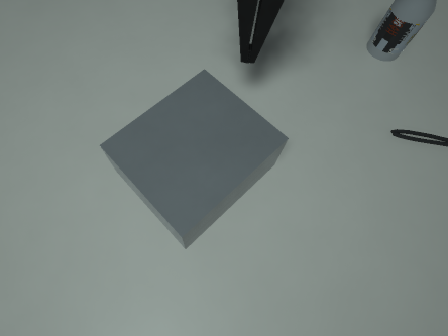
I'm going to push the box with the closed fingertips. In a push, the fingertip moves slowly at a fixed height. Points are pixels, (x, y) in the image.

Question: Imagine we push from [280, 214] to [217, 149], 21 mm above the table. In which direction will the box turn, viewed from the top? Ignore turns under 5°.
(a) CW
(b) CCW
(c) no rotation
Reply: b
